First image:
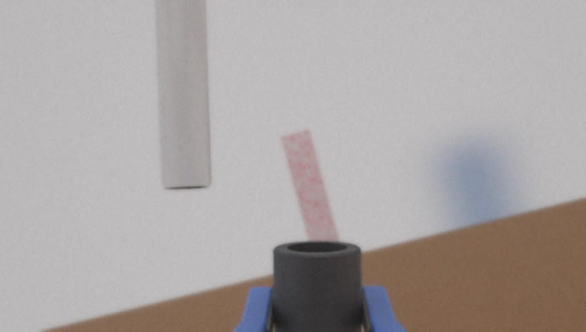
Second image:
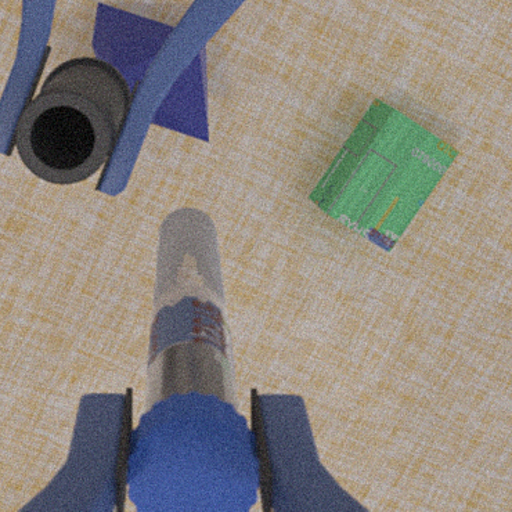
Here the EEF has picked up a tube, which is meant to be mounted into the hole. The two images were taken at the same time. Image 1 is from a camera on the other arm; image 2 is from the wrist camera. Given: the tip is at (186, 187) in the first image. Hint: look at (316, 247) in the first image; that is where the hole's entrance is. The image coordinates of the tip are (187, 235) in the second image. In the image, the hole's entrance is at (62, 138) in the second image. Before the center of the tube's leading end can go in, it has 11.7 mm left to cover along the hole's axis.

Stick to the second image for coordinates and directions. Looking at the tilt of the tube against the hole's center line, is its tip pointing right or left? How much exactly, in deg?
1° left
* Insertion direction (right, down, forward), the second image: [0.04, -0.19, 0.98]
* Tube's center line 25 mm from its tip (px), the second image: (188, 273)
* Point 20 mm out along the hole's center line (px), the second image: (49, 157)

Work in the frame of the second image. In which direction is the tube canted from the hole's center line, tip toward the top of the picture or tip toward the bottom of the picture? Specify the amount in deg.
0°
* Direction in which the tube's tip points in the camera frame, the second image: [0.03, -0.19, 0.98]
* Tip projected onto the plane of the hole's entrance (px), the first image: (187, 243)

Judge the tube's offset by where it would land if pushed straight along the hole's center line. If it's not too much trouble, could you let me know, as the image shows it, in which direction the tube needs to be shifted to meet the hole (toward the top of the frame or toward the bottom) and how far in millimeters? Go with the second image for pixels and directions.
Toward the top of the frame, 15.1 mm

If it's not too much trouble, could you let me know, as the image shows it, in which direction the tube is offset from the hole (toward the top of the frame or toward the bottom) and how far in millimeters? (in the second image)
Toward the bottom of the frame, 15.1 mm
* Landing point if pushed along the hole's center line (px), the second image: (188, 220)

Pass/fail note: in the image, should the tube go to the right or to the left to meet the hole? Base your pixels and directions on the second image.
To the left
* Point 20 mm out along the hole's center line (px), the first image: (315, 146)
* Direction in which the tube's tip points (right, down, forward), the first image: [0.03, 1.00, 0.04]
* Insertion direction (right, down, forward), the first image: [0.01, 1.00, 0.04]

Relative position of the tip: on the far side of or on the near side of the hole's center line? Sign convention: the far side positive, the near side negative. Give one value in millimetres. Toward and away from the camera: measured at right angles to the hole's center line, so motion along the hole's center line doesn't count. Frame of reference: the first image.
+8.5

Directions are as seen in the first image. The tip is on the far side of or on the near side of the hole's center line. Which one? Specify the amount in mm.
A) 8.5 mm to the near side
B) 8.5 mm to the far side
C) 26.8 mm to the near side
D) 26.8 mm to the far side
B
